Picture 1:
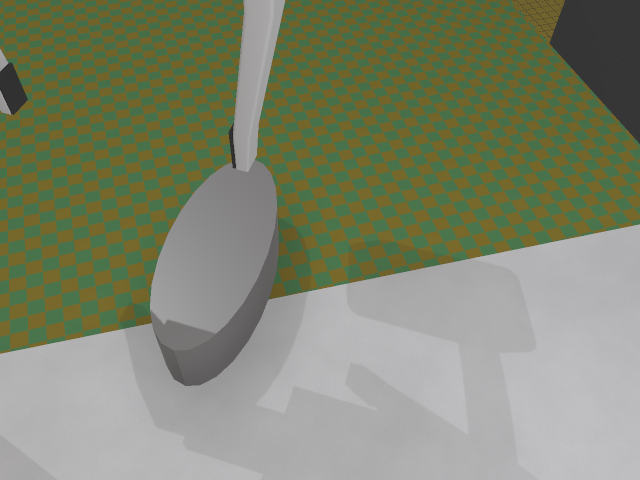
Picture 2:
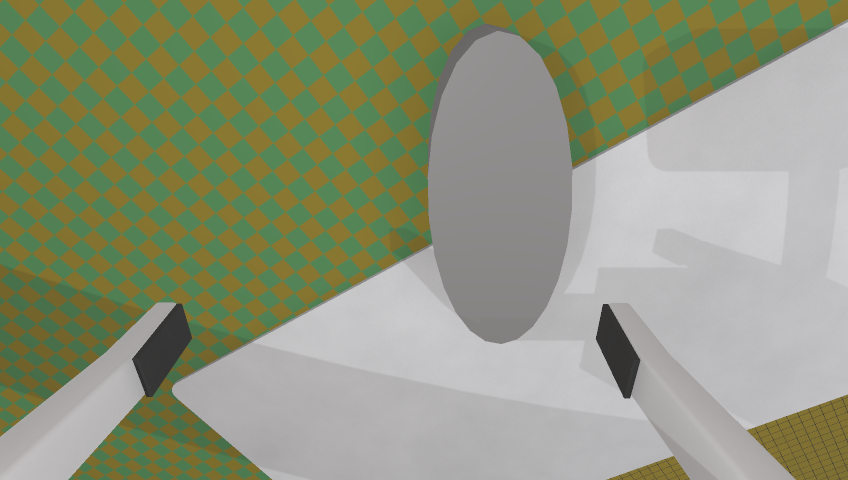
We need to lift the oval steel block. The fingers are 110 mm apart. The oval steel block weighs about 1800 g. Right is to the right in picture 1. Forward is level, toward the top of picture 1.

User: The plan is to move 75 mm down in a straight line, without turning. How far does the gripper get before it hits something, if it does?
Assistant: About 69 mm
